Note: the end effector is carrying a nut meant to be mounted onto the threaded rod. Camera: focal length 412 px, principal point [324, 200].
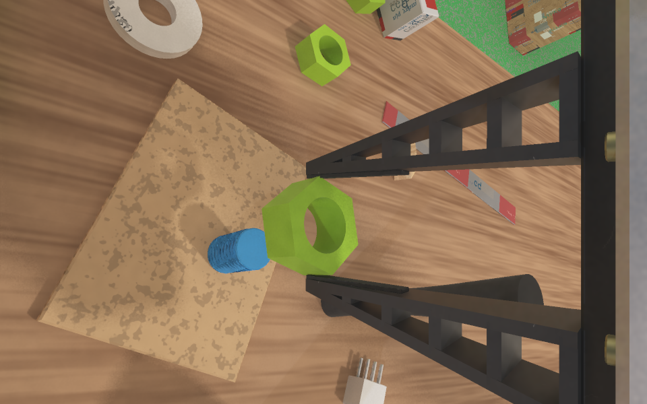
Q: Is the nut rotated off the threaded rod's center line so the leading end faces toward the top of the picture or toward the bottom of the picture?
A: up
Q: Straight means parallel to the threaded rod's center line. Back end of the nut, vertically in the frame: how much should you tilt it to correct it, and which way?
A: 3°, up
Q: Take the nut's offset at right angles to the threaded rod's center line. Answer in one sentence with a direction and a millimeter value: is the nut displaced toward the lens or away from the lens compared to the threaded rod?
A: It is displaced 0.9 mm away from the lens.
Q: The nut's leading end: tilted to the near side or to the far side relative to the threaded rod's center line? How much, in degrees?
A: near side, 2°
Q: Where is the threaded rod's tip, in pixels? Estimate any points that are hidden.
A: [255, 248]
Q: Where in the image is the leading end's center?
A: [297, 229]
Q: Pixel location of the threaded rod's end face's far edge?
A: [271, 245]
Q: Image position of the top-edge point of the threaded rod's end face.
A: [251, 229]
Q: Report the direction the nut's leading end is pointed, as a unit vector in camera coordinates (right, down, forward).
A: [-0.67, 0.14, 0.73]
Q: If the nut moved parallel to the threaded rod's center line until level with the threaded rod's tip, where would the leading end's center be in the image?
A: [255, 238]
